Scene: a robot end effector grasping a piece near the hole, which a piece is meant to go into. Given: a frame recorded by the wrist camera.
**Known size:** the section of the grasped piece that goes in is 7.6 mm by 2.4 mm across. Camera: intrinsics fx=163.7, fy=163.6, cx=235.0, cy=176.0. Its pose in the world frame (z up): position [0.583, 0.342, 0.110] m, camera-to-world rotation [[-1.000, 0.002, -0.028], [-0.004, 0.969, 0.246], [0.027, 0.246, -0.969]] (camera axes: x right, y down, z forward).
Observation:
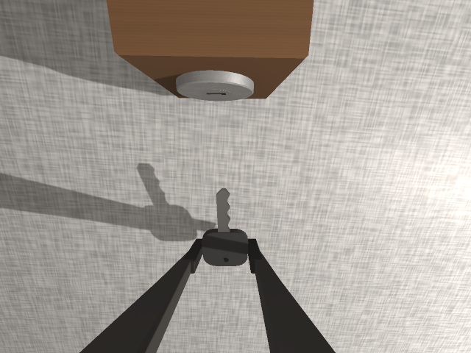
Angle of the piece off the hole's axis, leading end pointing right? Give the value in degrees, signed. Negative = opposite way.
-1.0
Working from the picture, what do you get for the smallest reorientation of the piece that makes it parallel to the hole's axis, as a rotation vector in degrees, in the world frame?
[10, 0, 0]
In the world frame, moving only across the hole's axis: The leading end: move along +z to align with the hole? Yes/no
Yes
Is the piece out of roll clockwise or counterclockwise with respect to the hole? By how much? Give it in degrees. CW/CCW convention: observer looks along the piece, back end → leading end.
Hard to tell from this view: somewhere between 14.0° clockwise and 18.0° counterclockwise. I'd look again from closer, or from another side.
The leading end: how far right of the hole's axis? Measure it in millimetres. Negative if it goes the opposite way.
3
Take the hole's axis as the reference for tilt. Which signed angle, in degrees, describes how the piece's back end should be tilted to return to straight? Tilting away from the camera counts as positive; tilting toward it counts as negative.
-9.5°
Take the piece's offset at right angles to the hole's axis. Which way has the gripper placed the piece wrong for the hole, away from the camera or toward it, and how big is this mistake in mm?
Away from the camera, 3 mm.
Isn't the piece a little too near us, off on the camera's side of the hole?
No
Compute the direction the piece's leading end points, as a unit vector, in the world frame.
[0.01, -0.99, 0.17]
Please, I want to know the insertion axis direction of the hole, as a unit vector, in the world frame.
[0.00, -1.00, 0.00]
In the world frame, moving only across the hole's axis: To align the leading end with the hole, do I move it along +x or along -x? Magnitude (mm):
+x, 2 mm
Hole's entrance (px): [216, 93]
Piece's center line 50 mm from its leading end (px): [225, 258]
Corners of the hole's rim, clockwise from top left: [205, 92], [225, 93], [225, 94], [206, 94]
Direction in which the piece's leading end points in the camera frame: [0.00, -0.92, -0.40]
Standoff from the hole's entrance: 44 mm
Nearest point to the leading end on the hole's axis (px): [218, 191]
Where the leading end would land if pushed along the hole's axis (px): [222, 95]
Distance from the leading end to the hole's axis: 4 mm
